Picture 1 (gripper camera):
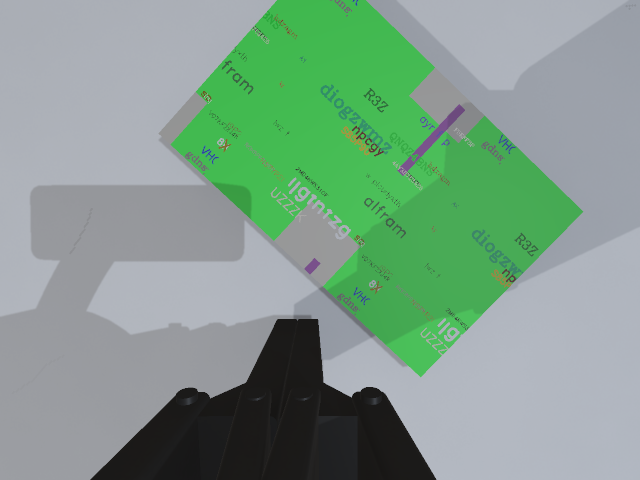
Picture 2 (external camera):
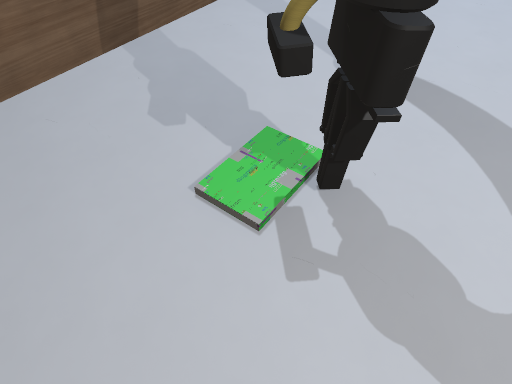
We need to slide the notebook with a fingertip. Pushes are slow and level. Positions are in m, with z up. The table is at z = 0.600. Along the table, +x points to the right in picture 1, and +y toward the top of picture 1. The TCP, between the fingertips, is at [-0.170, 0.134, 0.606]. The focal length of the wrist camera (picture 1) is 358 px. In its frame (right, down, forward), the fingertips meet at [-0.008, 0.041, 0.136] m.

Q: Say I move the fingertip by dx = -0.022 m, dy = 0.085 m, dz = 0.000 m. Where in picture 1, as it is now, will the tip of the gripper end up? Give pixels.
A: [236, 120]

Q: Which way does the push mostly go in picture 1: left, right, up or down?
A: up

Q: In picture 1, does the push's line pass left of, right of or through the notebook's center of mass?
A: Left of it

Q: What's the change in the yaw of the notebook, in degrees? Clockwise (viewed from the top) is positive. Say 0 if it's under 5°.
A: 21
